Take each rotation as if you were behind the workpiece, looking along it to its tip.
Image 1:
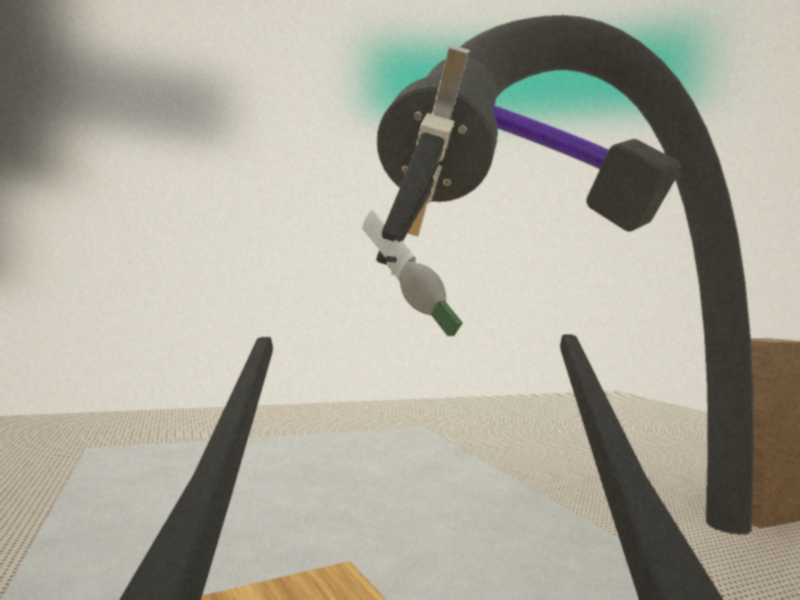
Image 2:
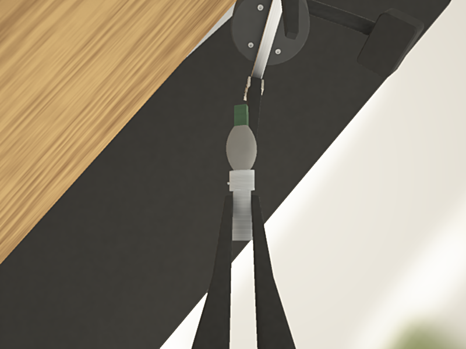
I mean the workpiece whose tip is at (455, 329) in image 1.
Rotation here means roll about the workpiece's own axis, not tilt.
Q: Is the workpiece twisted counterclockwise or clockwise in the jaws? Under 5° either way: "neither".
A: Counterclockwise

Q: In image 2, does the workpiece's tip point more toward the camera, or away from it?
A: Away
